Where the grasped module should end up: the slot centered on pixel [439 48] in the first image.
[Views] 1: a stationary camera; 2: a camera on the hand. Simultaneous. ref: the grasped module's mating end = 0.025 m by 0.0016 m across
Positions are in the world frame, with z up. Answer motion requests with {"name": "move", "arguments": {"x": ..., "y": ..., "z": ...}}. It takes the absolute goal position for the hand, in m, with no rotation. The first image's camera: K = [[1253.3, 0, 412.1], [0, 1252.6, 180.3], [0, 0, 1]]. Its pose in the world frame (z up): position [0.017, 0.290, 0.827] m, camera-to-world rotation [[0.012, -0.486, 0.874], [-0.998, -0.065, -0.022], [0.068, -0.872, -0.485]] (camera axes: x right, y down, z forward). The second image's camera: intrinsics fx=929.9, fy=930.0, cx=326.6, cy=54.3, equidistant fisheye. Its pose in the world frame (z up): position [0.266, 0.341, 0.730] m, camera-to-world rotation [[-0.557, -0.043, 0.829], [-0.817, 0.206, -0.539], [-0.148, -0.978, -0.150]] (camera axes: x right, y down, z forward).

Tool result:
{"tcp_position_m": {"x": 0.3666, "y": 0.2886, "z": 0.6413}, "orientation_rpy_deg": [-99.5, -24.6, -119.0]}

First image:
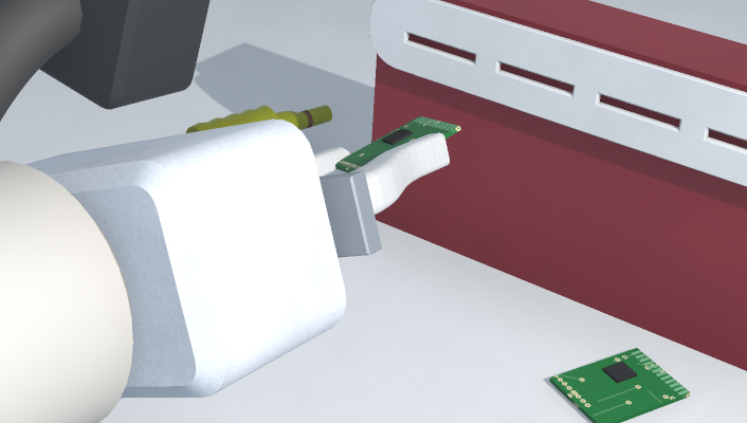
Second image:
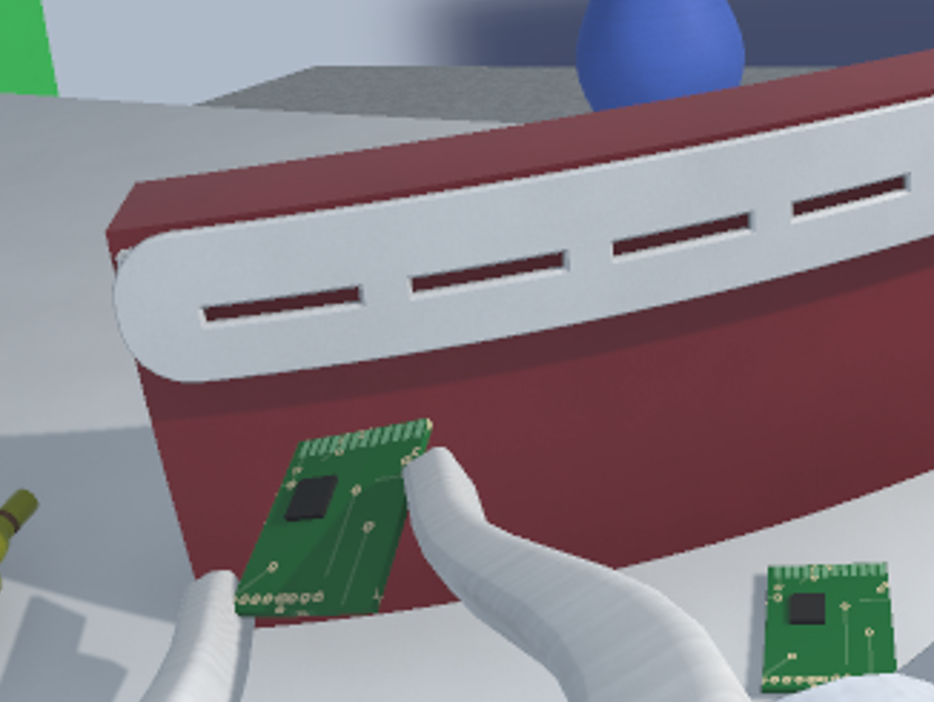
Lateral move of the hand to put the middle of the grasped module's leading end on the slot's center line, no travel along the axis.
{"name": "move", "arguments": {"x": 0.3724, "y": 0.2975, "z": 0.6598}}
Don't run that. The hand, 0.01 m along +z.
{"name": "move", "arguments": {"x": 0.3666, "y": 0.2886, "z": 0.6513}}
